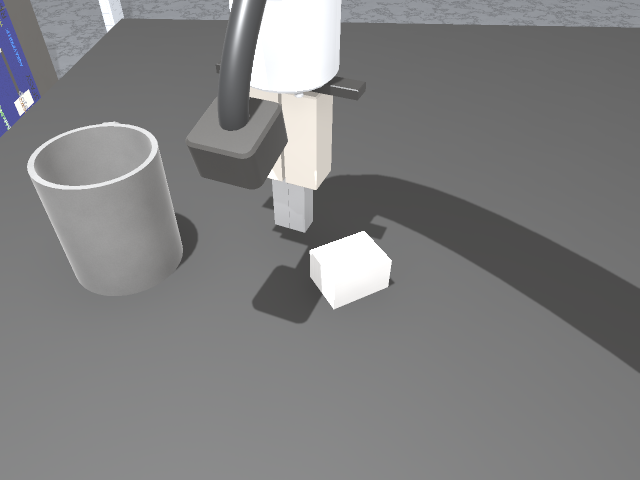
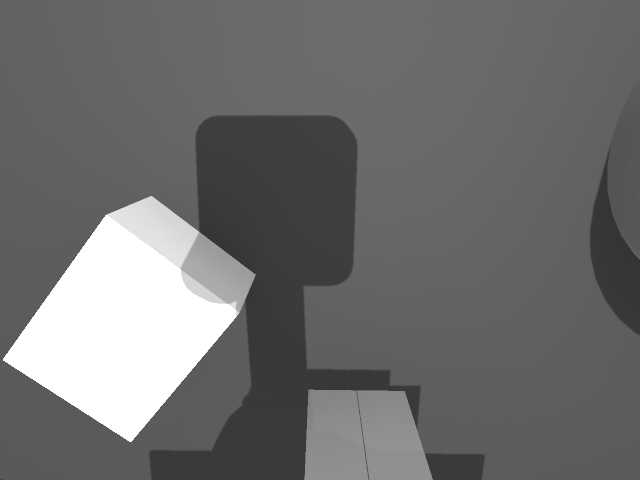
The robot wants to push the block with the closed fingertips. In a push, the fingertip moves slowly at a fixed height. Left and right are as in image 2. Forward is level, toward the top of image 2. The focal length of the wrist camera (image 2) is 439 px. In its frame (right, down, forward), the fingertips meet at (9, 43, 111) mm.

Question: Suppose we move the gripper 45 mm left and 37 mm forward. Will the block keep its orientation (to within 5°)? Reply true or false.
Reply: false
